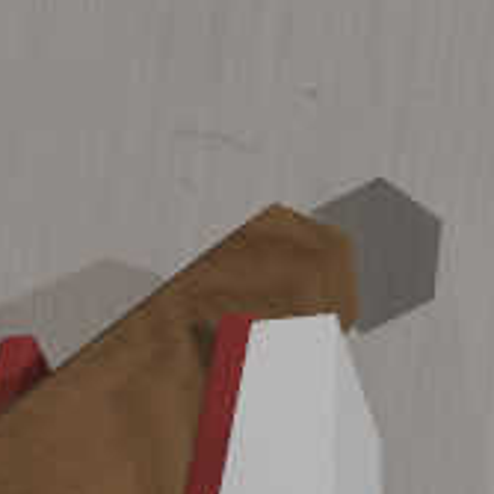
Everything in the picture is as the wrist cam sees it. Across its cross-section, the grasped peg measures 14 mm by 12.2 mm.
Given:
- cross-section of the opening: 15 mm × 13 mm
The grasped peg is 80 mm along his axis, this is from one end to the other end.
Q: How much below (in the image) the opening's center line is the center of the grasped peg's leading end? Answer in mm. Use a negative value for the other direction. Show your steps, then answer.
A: Leading end at (286, 281), opening at (371, 254)
Gap along the axis ≈ 20.5 mm
Pushed straight in, it lands at (352, 294)
Its miss has a component of 42.6 px down in the image
Scale that way ≈ 10.73 px/mm
Offset = 42.6 / 10.73 = 4.0 mm
Answer: +4.0

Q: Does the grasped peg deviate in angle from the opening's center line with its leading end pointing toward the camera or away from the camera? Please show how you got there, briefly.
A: Leading end at (286, 281)
30 mm back along its center line: (180, 382)
If it were straight, that would be at (154, 255)
The difference has a component of 52.9 px toward the camera
At about 13.63 px/mm, that's 52.9 / 13.63 = 3.9 mm
Its tail end leans asin(3.9 / 30) = 7° that way, so its leading end points away from the camera
Answer: away

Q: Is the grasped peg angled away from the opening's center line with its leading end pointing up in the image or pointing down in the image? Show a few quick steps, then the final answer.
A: Leading end at (286, 281)
30 mm back along its center line: (180, 382)
If it were straight, that would be at (154, 255)
The difference has a component of 118.6 px down in the image
At about 14.66 px/mm, that's 118.6 / 14.66 = 8.1 mm
Its tail end leans asin(8.1 / 30) = 16° that way, so its leading end points up in the image
Answer: up

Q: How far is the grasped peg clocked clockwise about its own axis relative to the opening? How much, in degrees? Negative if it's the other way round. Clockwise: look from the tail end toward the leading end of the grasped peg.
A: -9
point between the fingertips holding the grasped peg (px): (156, 384)
